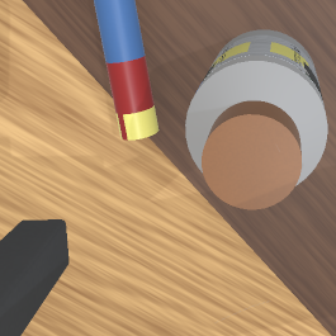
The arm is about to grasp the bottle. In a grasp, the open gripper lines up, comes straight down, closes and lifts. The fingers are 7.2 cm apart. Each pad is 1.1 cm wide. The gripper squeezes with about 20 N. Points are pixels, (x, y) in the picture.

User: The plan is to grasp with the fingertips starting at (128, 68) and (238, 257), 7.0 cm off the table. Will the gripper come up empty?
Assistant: Yes.
